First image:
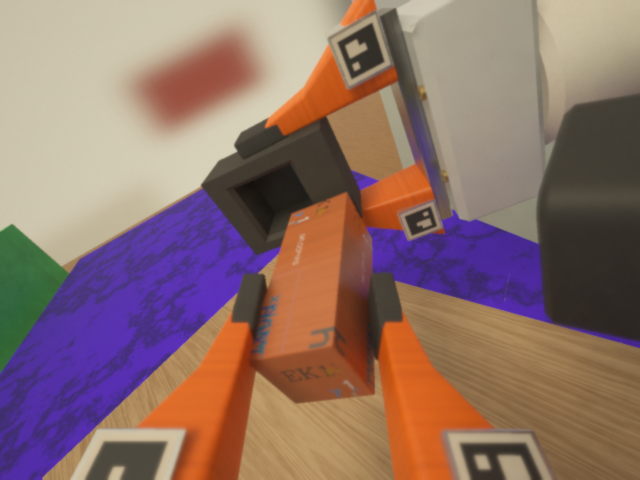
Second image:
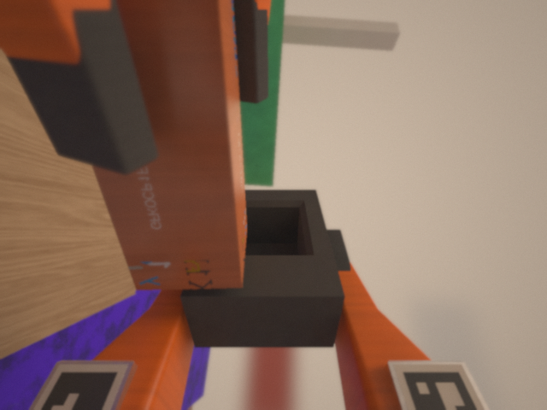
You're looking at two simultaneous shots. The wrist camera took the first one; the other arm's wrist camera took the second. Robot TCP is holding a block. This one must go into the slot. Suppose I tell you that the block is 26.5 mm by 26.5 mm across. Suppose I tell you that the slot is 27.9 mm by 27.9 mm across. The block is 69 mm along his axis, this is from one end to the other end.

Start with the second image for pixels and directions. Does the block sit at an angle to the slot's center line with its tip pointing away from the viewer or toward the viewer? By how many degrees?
toward, 3 degrees
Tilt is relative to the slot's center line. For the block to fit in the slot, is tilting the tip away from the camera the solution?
Yes
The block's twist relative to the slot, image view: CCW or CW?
CCW
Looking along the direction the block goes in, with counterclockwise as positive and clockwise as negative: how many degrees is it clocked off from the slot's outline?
2°
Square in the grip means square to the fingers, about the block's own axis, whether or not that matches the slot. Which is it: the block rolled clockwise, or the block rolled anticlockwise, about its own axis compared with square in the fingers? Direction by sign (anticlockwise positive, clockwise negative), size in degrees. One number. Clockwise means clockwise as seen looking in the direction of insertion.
27
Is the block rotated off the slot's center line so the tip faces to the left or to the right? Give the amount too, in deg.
left, 1 degree
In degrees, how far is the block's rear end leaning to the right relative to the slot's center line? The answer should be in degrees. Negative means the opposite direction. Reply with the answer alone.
1
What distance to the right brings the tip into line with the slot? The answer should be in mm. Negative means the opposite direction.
21
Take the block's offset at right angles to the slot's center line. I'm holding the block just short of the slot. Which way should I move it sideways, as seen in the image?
Right.
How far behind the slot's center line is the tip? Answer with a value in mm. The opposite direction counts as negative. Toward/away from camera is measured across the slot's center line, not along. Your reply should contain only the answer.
-14
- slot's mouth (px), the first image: (277, 205)
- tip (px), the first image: (332, 225)
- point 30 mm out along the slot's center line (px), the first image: (263, 250)
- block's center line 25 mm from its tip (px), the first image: (326, 265)
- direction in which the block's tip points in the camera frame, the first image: [0.11, -0.64, 0.76]
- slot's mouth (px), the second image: (263, 224)
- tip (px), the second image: (200, 255)
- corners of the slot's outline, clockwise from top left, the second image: (230, 203), (299, 203), (307, 251), (217, 251)
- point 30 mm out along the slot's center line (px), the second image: (261, 142)
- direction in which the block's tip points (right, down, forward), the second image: [0.00, 0.87, 0.49]
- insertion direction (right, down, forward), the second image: [0.00, 0.84, 0.54]
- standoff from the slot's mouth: 2 mm
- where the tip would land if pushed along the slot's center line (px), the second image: (201, 259)
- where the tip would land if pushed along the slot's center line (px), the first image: (332, 223)
